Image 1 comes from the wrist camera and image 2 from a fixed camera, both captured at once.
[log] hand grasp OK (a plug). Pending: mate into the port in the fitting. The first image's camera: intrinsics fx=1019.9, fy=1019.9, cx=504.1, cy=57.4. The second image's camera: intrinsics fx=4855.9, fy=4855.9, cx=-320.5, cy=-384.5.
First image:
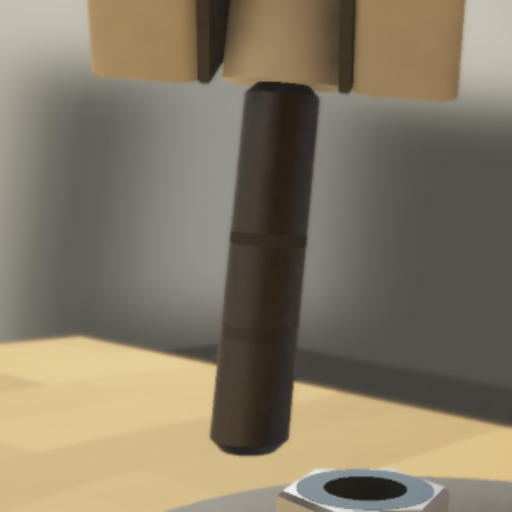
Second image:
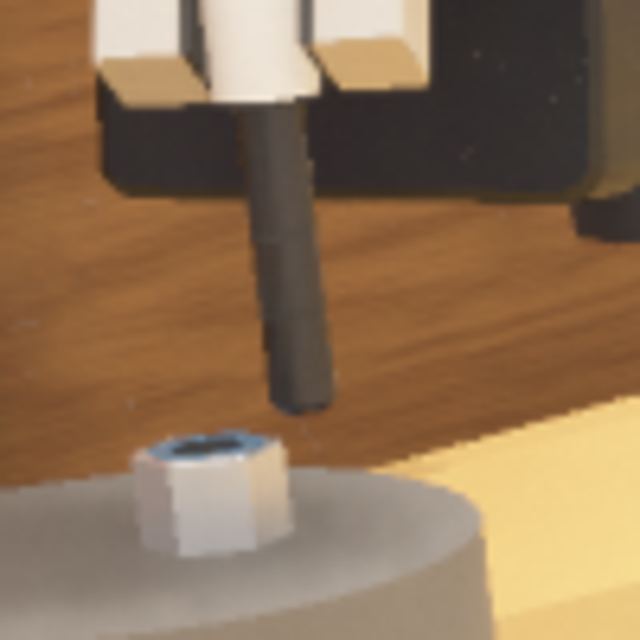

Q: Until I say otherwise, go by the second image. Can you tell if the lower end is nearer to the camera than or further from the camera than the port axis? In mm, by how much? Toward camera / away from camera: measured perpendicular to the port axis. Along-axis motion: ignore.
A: nearer, 1.6 mm
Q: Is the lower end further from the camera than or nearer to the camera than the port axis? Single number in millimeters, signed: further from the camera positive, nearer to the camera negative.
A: -1.6
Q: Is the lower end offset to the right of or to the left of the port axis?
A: right
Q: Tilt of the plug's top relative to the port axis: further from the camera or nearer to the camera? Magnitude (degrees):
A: 0 degrees
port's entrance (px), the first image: [365, 488]
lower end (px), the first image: [248, 449]
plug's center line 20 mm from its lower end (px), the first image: [272, 202]
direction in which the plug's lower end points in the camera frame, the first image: [-0.07, 0.99, -0.13]
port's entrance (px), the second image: [206, 446]
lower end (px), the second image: [304, 409]
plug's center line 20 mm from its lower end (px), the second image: [279, 199]
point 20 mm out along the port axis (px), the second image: [181, 238]
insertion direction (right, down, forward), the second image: [0.12, 0.99, 0.01]
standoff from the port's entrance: 2.8 mm
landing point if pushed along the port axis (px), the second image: [308, 439]
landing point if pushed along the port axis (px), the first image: [245, 485]
